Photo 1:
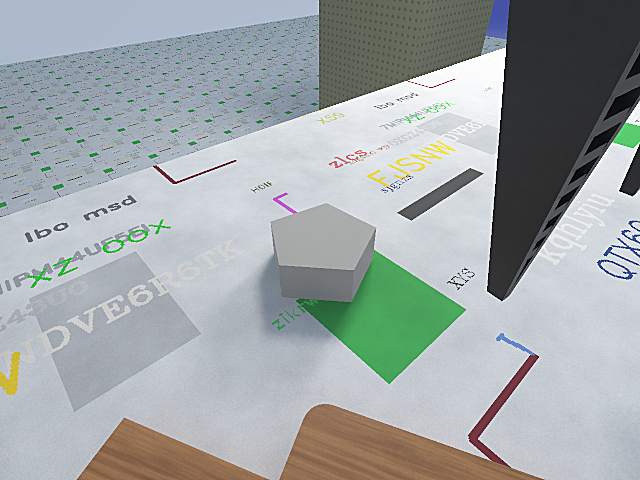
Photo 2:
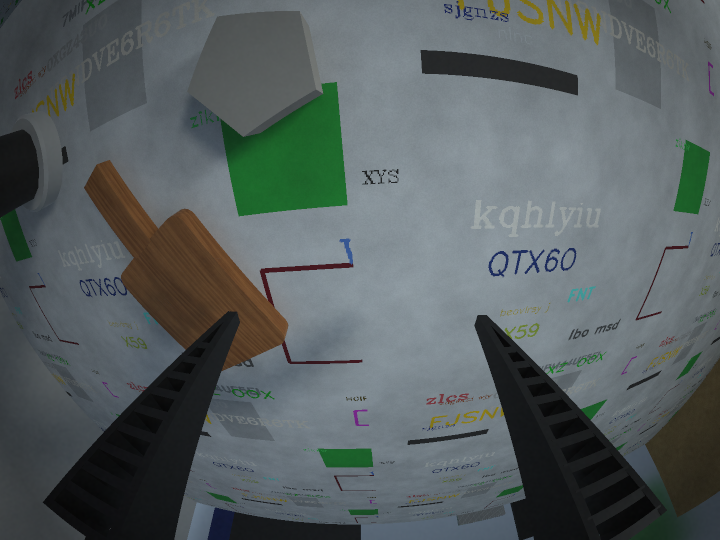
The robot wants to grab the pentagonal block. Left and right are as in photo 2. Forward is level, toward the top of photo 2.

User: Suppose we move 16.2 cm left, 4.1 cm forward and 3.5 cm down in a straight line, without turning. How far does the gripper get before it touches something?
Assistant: All the way
